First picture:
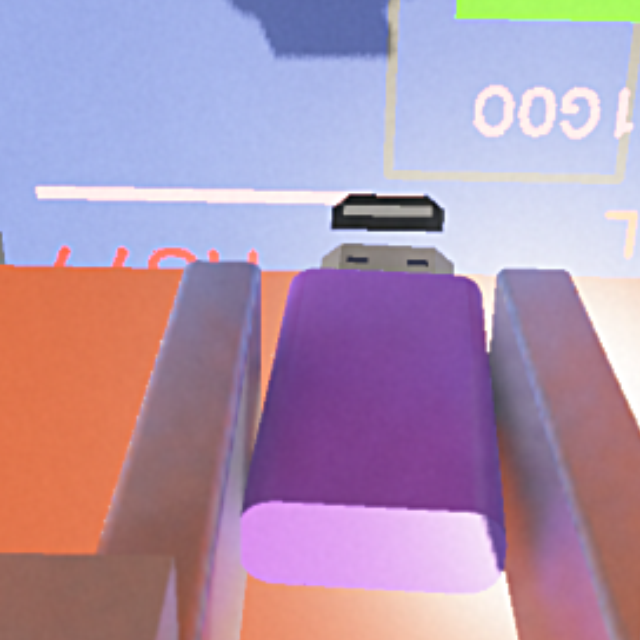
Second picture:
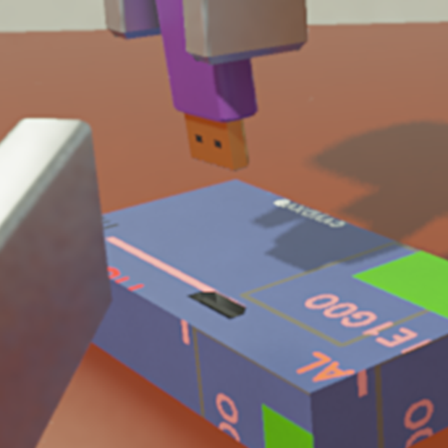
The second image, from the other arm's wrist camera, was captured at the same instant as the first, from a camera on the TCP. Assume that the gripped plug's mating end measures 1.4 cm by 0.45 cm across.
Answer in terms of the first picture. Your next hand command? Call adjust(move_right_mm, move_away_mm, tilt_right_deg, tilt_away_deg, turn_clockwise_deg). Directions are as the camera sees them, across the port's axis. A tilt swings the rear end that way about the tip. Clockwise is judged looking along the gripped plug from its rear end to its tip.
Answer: adjust(0.4, 3.9, 3, -2, -1)
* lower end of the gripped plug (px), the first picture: (387, 263)
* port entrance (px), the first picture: (387, 213)
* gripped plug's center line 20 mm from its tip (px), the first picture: (382, 357)
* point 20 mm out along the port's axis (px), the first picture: (391, 276)
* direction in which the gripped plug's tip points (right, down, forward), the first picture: [0.06, -0.49, 0.87]
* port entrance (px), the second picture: (219, 303)
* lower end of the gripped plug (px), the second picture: (223, 161)
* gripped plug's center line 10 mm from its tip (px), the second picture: (214, 105)
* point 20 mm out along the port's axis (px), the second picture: (209, 197)
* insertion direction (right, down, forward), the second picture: [0.02, 0.94, 0.33]
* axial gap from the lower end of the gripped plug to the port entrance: 25 mm
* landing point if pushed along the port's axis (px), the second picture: (235, 296)
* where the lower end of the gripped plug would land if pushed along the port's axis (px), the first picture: (383, 184)
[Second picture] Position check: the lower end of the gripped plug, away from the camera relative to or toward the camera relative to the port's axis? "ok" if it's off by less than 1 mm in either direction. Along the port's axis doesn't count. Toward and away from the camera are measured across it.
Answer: away
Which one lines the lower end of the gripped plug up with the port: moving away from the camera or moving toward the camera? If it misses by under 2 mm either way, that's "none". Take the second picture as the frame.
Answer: toward
